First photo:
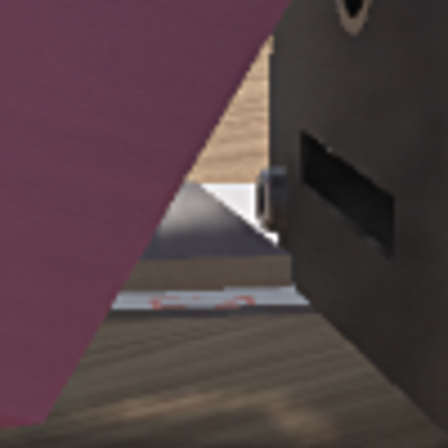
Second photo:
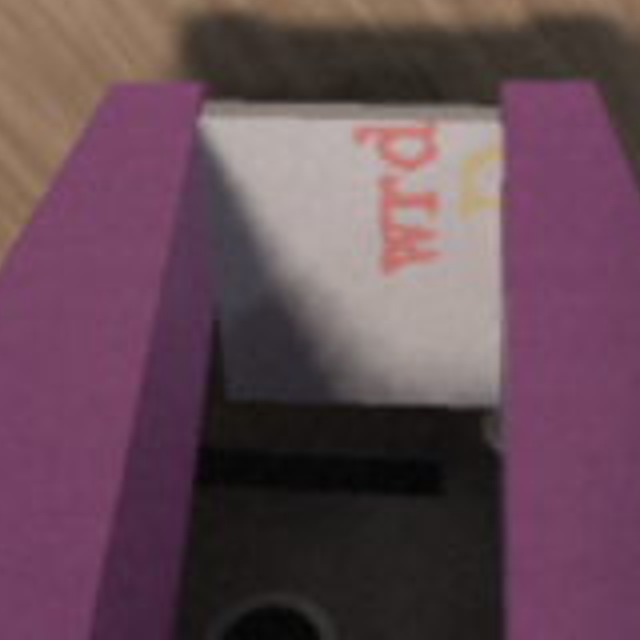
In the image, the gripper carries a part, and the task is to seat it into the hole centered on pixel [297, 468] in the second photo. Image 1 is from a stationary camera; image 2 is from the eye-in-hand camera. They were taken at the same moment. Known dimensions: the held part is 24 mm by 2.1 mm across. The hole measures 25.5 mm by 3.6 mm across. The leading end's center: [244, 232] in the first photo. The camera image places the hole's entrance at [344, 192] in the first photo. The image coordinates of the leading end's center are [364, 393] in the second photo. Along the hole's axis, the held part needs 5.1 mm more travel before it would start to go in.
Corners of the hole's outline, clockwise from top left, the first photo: [302, 133], [393, 201], [391, 257], [300, 183]
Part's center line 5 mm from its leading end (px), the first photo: [166, 234]
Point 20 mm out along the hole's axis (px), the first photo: [17, 200]
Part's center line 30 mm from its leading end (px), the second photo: [350, 131]
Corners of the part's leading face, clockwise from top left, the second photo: [232, 380], [500, 386], [499, 407], [228, 401]
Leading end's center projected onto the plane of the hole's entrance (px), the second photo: [363, 434]
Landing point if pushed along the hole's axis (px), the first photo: [323, 229]

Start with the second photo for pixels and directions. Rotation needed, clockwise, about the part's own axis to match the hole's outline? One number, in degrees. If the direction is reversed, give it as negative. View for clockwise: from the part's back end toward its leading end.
-0.8

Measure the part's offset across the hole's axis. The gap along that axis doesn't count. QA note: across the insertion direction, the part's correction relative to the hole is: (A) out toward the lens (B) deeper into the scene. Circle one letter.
A

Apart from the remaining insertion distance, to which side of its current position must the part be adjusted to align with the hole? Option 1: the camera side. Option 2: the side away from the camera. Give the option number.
1

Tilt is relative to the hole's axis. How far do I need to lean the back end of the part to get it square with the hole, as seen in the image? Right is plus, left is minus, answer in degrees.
3.2°

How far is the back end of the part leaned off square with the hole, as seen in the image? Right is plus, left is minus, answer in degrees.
-3.2°

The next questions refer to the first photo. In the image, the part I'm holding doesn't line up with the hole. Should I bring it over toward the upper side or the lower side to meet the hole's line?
upper

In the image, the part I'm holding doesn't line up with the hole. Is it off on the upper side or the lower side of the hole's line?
lower
